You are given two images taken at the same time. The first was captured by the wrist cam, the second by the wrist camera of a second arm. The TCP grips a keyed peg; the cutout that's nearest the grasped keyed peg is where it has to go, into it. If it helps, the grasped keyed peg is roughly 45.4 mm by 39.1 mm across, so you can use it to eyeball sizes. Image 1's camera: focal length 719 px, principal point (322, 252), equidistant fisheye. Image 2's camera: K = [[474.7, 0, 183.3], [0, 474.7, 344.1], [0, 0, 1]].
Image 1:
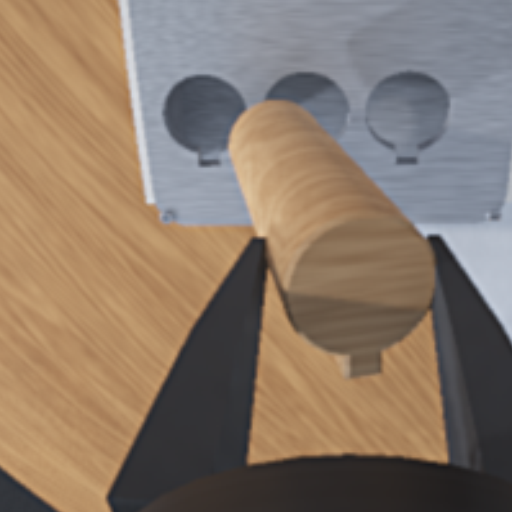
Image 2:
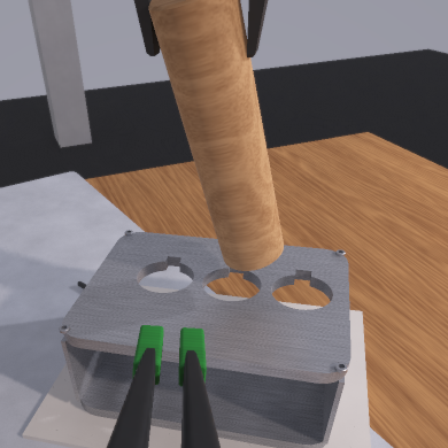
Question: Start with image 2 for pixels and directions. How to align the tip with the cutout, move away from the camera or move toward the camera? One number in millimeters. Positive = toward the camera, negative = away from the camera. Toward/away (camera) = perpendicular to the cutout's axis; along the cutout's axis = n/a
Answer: +3.7

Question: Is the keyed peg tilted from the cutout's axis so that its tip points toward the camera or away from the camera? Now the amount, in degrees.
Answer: Away, 8°

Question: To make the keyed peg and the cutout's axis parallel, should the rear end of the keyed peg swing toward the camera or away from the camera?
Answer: Away
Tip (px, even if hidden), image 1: (275, 144)
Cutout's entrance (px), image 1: (306, 113)
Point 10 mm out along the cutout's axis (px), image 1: (305, 121)
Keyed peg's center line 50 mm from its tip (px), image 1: (295, 177)
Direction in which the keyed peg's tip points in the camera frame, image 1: [-0.21, -0.38, 0.90]
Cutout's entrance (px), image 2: (231, 283)
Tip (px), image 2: (253, 251)
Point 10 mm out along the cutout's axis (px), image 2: (232, 270)
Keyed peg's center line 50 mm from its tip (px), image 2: (236, 182)
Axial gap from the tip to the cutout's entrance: 22.6 mm
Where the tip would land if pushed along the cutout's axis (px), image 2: (251, 281)
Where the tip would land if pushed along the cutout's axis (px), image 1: (279, 124)

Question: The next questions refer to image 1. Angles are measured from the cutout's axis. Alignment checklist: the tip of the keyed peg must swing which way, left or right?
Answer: right
